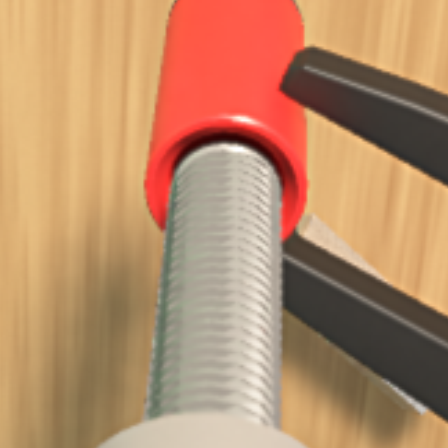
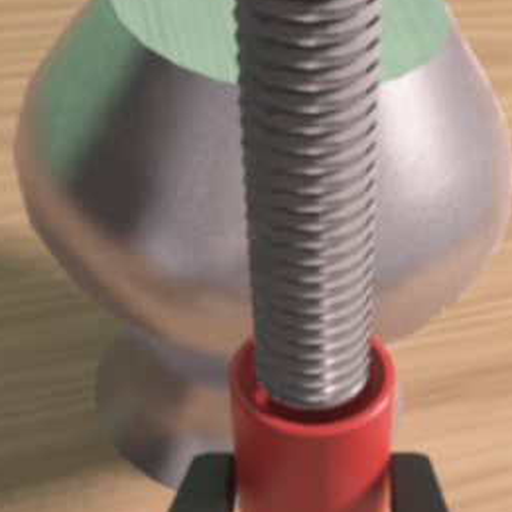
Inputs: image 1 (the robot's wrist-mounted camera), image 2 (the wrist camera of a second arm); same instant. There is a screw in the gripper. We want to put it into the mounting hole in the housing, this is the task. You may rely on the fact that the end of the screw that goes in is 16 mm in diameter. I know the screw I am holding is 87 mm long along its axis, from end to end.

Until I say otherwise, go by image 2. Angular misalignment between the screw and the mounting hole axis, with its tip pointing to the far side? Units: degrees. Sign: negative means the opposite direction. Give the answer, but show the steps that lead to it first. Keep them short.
Tip at (311, 371)
50 mm back along its center line: (308, 34)
If it were straight, that would be at (308, 34)
The difference has a component of 0.0 px to the far side
At about 4.82 px/mm, that's 0.0 / 4.82 = 0.0 mm
Its tail end leans asin(0.0 / 50) = 0° that way
=> 0
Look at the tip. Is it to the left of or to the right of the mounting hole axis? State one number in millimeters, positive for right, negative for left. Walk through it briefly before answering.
Tip at (311, 371), mounting hole at (311, 371)
Gap along the axis ≈ 0.1 mm
Pushed straight in, it lands at (311, 371)
Its miss has a component of 0.0 px left
Scale that way ≈ 7.25 px/mm
Offset = 0.0 / 7.25 = 0.0 mm
=> 0.0
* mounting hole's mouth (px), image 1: (226, 191)
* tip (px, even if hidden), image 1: (225, 191)
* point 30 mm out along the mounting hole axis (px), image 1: (219, 305)
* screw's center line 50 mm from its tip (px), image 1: (213, 397)
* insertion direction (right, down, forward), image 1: [-0.01, -0.60, 0.80]
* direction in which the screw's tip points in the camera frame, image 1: [-0.01, -0.60, 0.80]
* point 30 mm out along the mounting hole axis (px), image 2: (310, 191)
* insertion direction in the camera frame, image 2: [-0.03, 0.67, 0.74]
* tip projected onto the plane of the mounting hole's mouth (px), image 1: (226, 191)
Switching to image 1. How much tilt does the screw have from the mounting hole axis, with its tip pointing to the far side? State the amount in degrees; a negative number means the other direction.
0
